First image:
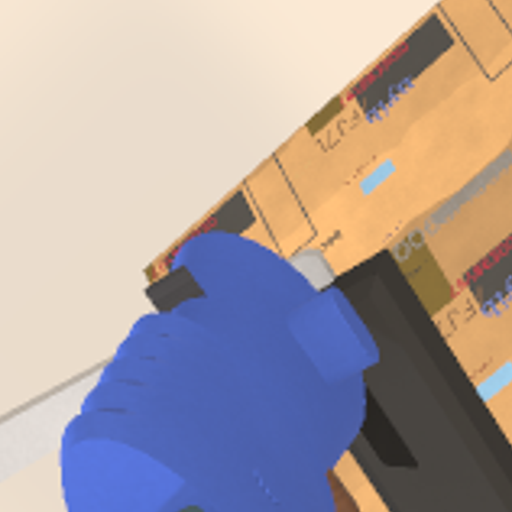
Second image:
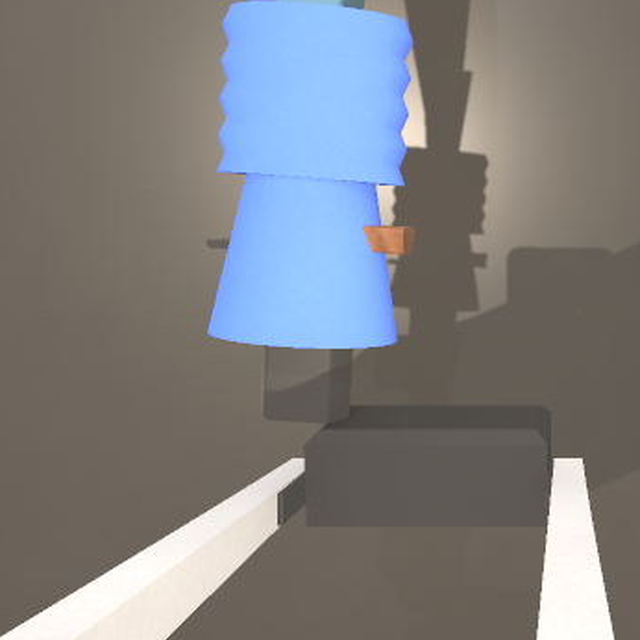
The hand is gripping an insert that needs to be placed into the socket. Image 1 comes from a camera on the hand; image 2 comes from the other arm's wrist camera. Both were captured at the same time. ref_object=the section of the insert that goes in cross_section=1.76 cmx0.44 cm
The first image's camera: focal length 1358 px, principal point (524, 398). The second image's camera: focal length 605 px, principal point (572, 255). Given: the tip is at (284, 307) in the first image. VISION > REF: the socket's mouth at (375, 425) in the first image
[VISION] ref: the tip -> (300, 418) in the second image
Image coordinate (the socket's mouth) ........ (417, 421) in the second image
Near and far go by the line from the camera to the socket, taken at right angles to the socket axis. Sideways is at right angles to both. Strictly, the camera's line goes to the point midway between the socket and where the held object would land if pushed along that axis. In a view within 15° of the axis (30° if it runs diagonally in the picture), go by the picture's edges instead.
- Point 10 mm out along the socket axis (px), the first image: (367, 450)
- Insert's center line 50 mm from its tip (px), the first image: (229, 455)
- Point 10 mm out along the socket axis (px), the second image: (416, 371)
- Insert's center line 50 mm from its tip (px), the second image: (312, 159)
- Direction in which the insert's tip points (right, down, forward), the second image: [-0.07, 1.00, 0.06]
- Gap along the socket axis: 1.0 mm
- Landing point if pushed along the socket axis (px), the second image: (300, 423)
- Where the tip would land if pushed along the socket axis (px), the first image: (285, 305)
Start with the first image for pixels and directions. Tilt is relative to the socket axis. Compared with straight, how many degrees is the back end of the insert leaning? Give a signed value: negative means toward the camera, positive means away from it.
+2°
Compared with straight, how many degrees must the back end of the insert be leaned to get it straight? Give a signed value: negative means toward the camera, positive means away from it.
-2°
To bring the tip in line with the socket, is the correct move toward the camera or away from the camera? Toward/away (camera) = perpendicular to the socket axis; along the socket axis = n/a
Away
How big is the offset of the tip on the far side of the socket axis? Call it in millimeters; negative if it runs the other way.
-11.7
